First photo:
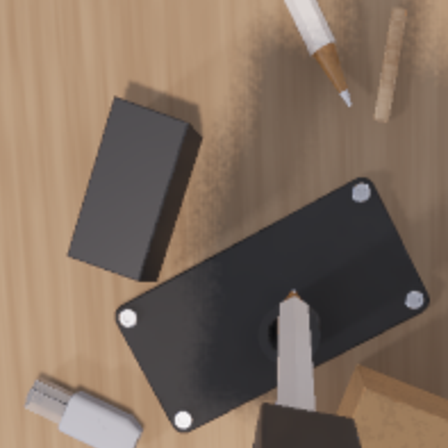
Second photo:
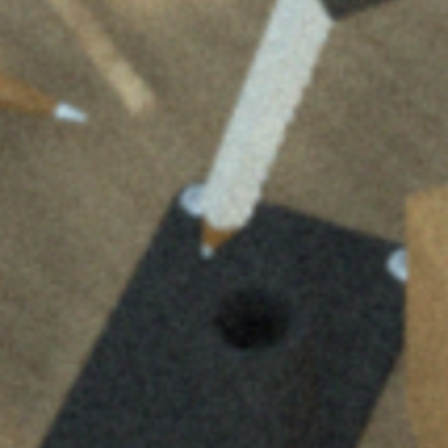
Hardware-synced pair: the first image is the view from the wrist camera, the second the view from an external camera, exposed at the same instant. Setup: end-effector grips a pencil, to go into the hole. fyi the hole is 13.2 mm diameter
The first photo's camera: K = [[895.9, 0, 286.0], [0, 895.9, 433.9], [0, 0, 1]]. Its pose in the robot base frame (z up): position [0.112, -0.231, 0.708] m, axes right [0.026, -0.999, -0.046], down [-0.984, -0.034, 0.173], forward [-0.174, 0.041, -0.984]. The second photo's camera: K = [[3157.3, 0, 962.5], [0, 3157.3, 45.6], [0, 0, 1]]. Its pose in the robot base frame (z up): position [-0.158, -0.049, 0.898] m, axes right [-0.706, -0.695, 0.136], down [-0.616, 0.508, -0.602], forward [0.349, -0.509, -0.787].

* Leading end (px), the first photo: (293, 291)
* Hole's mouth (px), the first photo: (289, 335)
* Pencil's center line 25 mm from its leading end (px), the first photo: (293, 315)
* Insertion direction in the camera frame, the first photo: [0.05, -0.17, 0.98]
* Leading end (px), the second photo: (206, 253)
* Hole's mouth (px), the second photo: (253, 316)
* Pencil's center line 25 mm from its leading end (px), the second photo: (230, 196)
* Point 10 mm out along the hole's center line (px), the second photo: (251, 285)
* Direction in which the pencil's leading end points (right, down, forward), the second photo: [-0.36, 0.44, 0.82]
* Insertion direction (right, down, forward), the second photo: [-0.14, 0.60, 0.79]
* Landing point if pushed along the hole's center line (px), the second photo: (207, 261)
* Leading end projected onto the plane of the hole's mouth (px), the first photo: (293, 291)

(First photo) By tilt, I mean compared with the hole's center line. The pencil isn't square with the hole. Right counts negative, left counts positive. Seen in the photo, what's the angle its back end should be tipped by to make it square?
2°

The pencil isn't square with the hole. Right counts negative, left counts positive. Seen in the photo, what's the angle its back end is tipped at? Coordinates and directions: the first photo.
-2°

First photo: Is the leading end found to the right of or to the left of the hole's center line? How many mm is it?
1 mm right

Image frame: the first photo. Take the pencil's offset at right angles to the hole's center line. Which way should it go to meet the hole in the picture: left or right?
Left

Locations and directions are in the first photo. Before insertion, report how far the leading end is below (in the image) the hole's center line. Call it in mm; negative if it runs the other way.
-14

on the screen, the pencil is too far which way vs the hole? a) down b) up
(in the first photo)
b

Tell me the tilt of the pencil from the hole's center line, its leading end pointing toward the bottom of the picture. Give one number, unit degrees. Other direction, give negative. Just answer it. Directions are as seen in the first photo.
-16

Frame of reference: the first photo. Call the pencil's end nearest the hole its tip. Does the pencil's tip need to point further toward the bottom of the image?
Yes
